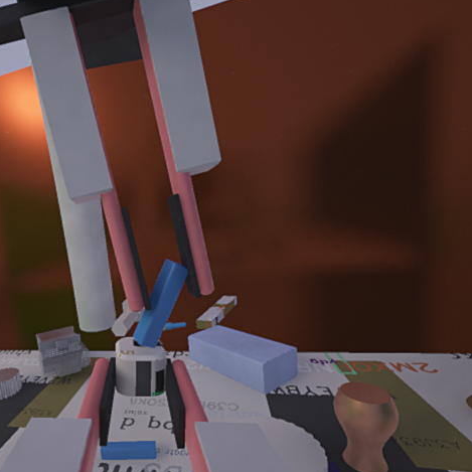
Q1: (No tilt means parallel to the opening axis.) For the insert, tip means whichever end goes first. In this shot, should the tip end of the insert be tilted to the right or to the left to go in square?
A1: It should be tilted to the right.
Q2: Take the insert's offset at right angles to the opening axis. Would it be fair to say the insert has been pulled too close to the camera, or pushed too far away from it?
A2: pulled
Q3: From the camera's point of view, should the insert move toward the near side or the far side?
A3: Toward the far side.
